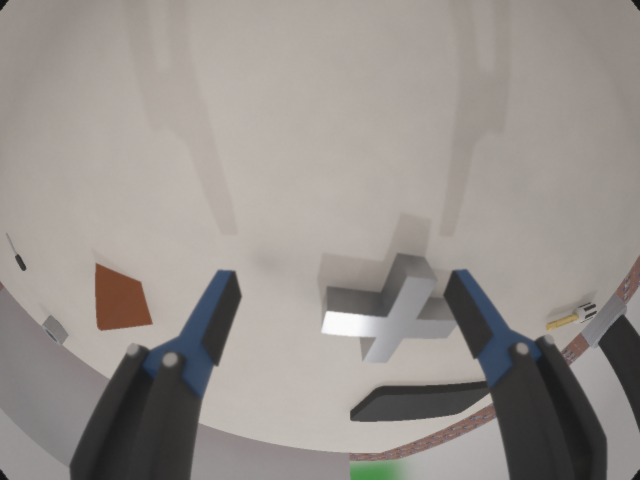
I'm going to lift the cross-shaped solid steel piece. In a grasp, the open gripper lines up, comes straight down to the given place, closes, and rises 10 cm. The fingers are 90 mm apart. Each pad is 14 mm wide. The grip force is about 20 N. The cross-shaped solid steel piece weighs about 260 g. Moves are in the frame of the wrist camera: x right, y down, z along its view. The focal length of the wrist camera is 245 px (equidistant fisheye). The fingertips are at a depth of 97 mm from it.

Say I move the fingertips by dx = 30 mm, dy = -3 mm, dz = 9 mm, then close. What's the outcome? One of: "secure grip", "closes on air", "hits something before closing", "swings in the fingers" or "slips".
secure grip

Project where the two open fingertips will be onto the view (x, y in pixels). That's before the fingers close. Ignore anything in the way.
[311, 276] and [487, 271]

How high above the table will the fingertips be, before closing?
9 mm

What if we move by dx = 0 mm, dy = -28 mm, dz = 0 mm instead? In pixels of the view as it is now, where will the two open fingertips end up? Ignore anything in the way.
[238, 217] and [448, 219]

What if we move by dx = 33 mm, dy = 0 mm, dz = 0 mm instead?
[318, 285] and [500, 278]

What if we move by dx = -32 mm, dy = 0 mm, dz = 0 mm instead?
[175, 280] and [377, 286]

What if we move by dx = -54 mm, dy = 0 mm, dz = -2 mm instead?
[140, 277] and [325, 287]

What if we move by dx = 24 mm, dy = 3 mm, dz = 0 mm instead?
[296, 292] and [487, 285]

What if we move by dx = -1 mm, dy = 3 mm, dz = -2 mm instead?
[235, 292] and [446, 291]
